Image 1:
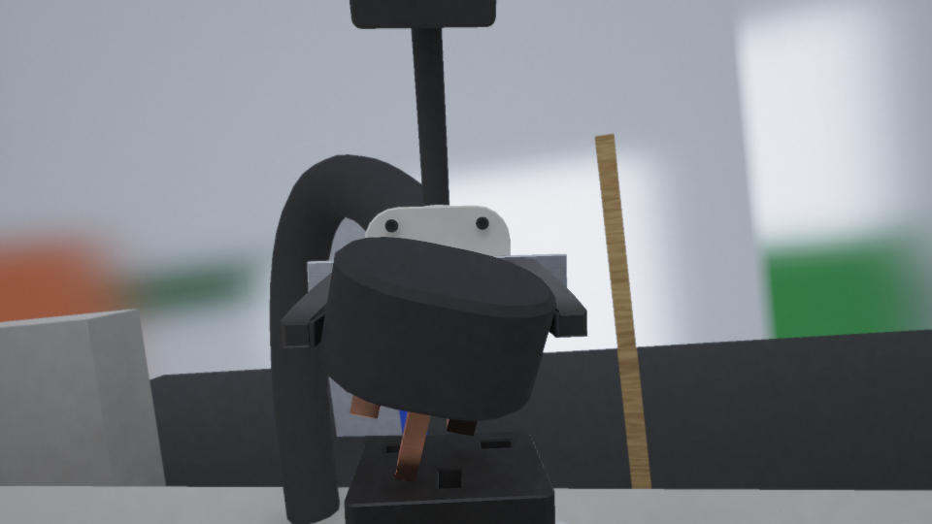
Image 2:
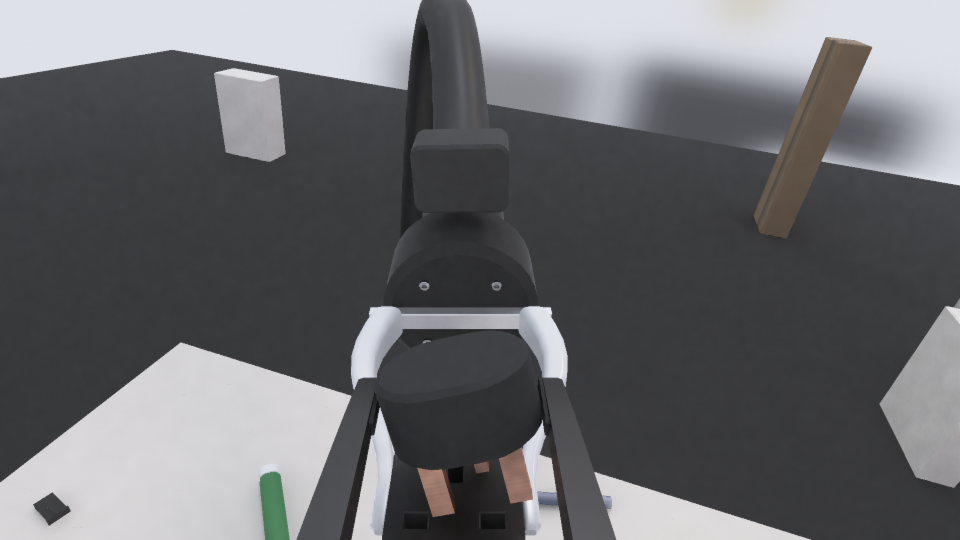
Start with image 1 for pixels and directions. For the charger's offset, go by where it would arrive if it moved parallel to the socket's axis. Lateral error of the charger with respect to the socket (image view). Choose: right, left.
Left
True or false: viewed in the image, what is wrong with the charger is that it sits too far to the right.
False
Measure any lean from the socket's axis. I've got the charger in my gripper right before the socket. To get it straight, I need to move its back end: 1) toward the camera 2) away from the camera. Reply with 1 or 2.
2
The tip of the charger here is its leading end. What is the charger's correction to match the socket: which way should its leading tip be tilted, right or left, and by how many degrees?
Right, 13 degrees
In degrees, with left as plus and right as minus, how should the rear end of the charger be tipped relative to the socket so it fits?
+13°
